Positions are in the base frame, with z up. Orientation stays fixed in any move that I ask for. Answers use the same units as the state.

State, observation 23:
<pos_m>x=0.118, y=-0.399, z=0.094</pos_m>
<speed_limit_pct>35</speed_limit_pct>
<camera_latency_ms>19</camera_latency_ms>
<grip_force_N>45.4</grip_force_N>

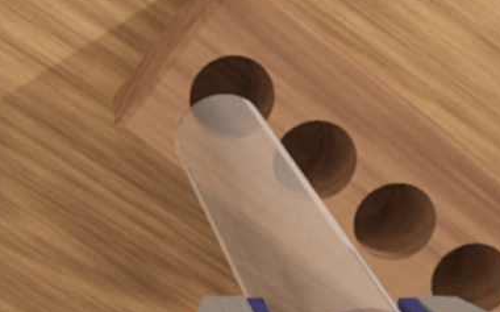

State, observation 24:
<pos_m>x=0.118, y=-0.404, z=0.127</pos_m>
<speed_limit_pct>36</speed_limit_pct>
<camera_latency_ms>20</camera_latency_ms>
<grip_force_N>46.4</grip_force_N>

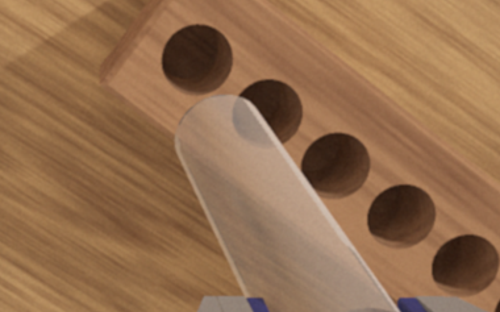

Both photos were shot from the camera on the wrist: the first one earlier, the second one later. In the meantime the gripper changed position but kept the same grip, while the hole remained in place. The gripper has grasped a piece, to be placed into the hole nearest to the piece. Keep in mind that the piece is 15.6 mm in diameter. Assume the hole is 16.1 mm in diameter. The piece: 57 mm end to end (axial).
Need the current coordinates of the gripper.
x=0.118, y=-0.404, z=0.127
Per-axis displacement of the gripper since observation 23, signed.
x=0.000, y=-0.005, z=0.033
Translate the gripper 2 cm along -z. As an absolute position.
x=0.118, y=-0.404, z=0.107
